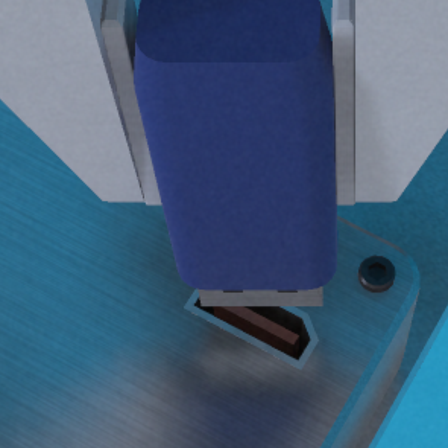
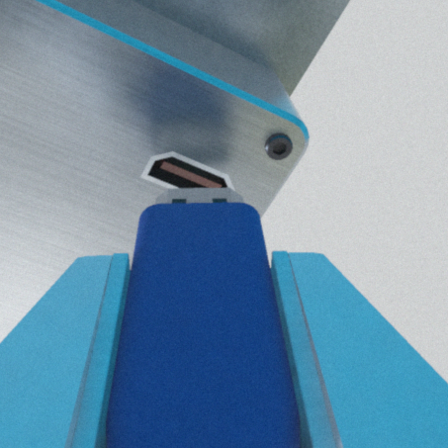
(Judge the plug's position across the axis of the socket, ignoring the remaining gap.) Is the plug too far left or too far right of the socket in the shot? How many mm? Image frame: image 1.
Right, 0.8 mm

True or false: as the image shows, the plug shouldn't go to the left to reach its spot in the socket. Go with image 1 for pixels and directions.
False

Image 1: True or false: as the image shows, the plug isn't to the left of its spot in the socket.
True

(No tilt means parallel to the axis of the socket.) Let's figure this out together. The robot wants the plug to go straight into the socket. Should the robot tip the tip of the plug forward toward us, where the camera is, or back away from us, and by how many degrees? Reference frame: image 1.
Back away from us, 2 degrees.

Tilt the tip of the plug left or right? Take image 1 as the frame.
Left

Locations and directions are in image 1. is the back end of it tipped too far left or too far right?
left

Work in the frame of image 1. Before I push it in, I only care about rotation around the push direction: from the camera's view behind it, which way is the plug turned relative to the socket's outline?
Counterclockwise

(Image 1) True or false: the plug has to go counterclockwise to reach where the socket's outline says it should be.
False.
